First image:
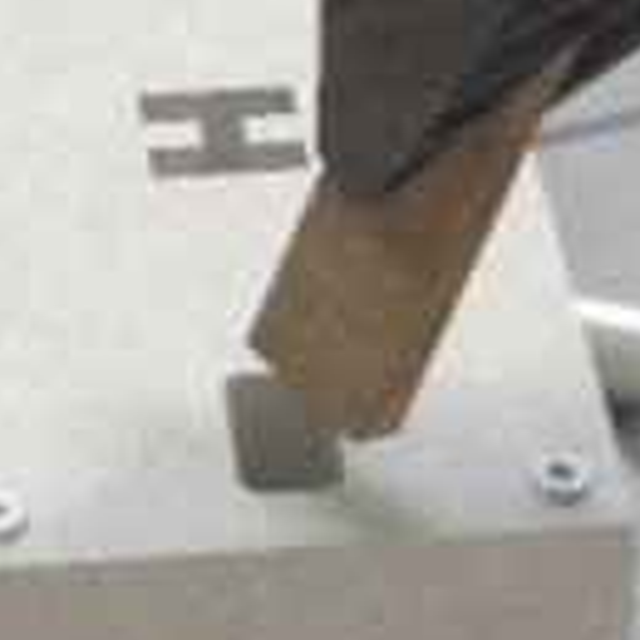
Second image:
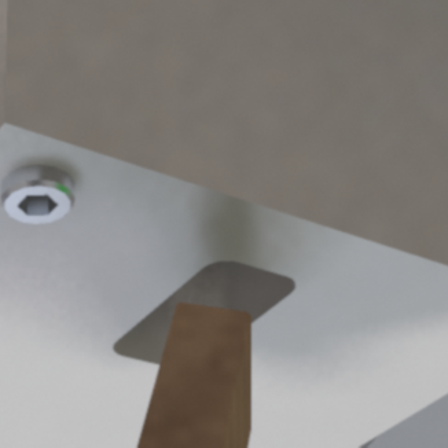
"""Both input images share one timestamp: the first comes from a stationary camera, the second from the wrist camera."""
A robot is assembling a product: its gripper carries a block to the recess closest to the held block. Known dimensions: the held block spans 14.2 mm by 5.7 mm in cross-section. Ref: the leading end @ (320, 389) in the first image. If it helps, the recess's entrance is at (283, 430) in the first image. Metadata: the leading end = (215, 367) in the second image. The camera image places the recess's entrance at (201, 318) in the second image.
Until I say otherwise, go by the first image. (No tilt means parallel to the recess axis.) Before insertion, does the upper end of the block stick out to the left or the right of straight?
right
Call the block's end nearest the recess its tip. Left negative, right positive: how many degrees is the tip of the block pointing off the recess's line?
-20°
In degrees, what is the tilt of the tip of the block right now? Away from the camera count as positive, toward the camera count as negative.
-2°
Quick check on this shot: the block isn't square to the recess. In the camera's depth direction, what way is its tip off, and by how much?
Toward the camera, 2°
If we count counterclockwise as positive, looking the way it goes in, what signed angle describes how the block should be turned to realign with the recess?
-37°
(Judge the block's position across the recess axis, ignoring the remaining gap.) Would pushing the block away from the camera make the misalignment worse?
No
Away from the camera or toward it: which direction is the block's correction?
Away from the camera.
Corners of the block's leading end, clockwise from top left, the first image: (241, 343), (288, 332), (400, 435), (353, 447)
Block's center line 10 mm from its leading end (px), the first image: (363, 292)
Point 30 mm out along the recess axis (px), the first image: (284, 128)
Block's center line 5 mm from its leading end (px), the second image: (203, 420)
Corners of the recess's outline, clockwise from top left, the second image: (104, 351), (216, 255), (306, 282), (188, 371)
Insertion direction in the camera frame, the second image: [-0.07, -0.73, 0.68]
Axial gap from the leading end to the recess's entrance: 7.1 mm
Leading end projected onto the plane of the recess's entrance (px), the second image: (206, 287)
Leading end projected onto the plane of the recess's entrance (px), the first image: (320, 459)
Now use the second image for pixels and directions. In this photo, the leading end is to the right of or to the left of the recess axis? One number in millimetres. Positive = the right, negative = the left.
0.7
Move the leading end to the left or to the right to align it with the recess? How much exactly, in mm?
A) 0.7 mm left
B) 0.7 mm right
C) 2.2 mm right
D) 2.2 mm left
A
